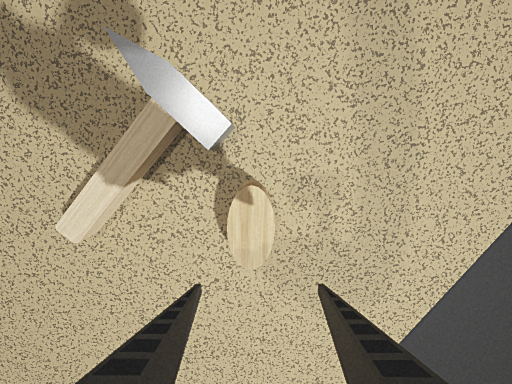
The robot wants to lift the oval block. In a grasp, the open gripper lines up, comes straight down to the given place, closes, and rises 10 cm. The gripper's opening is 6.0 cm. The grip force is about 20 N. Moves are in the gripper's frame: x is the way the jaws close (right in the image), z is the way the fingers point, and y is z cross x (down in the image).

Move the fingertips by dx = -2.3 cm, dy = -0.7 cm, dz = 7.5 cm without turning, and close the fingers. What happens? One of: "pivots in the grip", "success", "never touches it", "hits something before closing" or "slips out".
hits something before closing

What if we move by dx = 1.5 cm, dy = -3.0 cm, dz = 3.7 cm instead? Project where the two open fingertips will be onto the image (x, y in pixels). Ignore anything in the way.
[236, 209] and [325, 209]

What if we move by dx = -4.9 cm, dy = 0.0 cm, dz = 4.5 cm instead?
[153, 245] and [233, 244]

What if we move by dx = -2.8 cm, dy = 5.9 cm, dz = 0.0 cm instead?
[162, 374] and [264, 374]

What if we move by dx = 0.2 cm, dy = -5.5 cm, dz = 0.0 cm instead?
[196, 183] and [330, 182]

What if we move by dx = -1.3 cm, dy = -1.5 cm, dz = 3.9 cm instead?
[197, 229] and [283, 229]

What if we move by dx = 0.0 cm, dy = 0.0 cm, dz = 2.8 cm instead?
[214, 257] and [304, 256]

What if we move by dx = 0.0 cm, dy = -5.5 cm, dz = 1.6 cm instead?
[202, 177] and [314, 176]

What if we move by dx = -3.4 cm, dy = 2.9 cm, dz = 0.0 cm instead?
[144, 333] and [251, 333]
